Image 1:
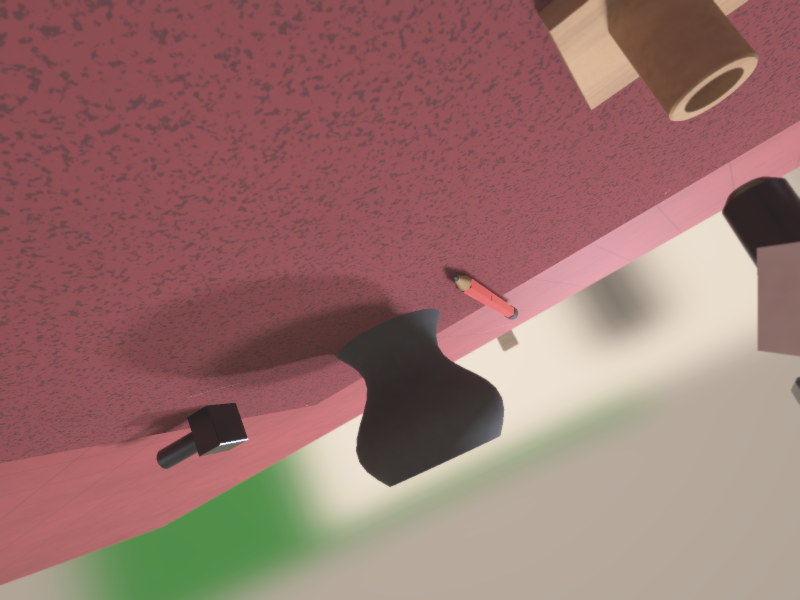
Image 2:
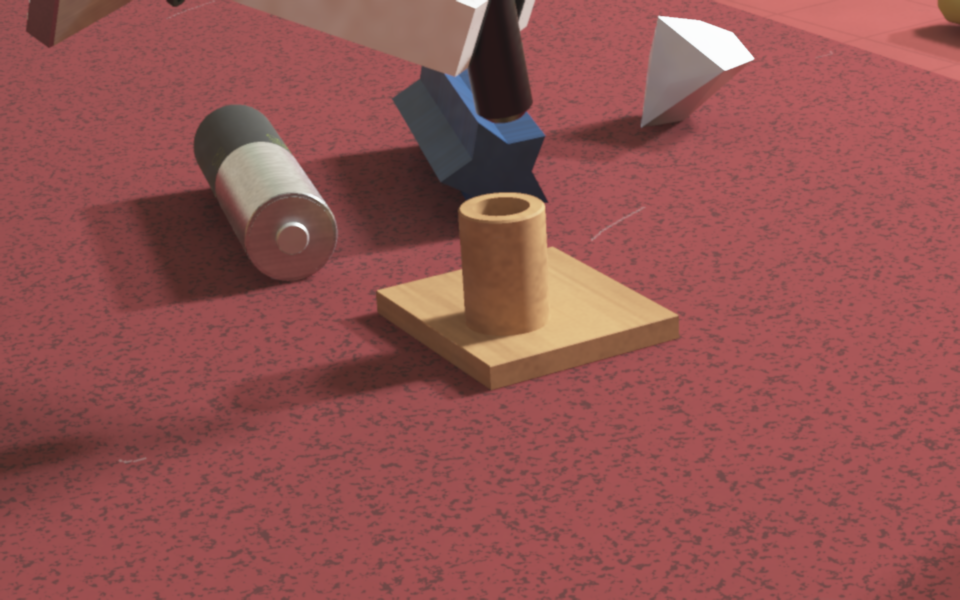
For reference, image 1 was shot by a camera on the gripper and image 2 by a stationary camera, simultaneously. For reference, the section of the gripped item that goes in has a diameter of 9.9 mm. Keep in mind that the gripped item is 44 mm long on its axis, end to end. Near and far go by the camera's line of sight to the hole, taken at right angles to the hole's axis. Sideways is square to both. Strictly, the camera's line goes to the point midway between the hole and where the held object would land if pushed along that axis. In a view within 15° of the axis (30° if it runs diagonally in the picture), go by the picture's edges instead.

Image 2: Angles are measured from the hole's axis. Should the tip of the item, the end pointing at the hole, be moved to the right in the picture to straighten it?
No
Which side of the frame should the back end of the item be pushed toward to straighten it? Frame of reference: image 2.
Right
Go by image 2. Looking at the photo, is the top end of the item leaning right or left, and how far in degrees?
Left, 7°
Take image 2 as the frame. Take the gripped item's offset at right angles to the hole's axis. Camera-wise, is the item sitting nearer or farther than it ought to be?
nearer
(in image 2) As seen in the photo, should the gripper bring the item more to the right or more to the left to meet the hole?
It should bring it more to the left.
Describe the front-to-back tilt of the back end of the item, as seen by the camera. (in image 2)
Leaning toward the camera
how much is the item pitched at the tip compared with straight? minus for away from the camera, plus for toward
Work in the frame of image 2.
-7°
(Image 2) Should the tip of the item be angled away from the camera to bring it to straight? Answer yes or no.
no
